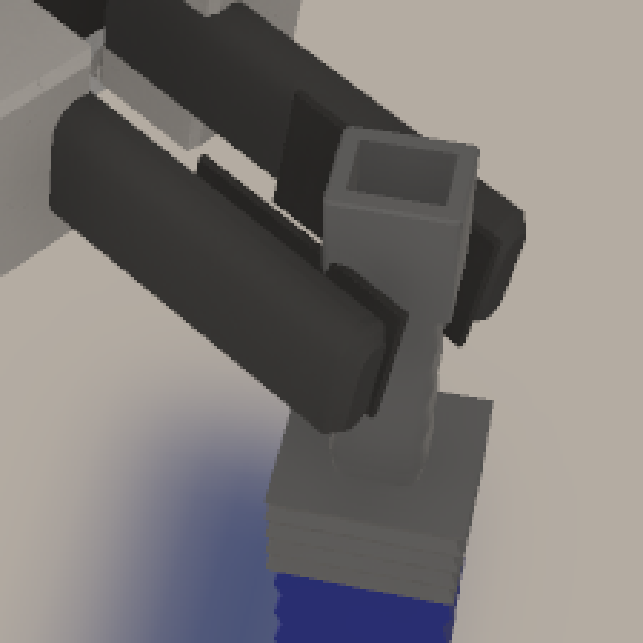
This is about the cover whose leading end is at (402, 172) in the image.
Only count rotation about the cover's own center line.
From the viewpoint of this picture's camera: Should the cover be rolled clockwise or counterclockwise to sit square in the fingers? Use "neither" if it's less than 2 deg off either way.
Clockwise
